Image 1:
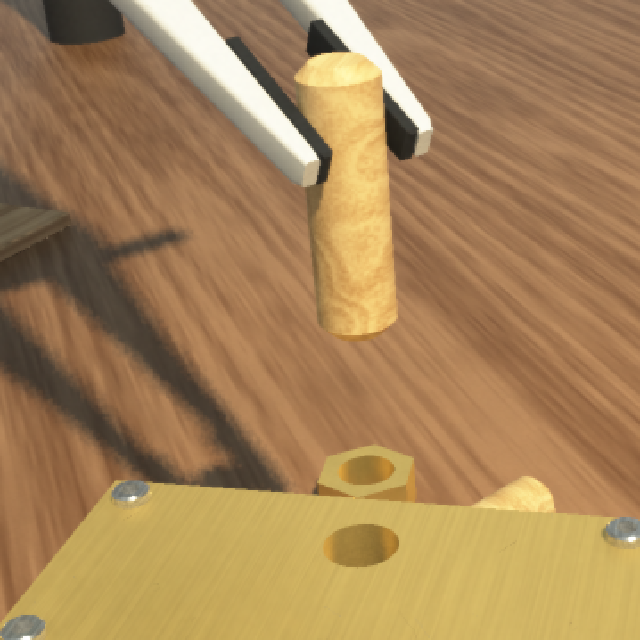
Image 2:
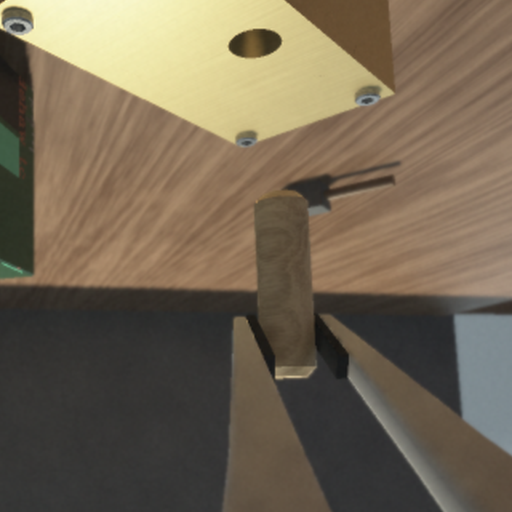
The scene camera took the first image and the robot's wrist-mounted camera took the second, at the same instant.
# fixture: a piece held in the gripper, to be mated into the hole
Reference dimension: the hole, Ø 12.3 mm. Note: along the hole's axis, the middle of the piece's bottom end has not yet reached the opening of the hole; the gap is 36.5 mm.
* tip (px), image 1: (358, 329)
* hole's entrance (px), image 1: (361, 545)
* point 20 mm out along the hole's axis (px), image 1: (350, 436)
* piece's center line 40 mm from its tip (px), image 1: (336, 60)
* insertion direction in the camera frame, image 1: [0.07, 0.88, 0.48]
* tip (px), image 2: (280, 195)
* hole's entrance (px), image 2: (255, 44)
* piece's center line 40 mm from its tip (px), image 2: (288, 376)
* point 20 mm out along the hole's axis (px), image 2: (259, 127)
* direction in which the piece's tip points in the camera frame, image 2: [-0.03, -0.99, 0.11]
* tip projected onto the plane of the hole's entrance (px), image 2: (272, 41)
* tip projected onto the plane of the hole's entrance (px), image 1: (376, 533)

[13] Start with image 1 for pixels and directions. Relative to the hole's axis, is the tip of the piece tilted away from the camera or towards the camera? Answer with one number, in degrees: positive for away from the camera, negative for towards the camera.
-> 1

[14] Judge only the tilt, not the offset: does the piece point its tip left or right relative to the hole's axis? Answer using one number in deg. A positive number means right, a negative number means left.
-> -1

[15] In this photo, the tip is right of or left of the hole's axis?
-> right

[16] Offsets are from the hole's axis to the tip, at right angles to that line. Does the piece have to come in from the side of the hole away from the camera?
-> Yes

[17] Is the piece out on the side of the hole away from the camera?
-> Yes
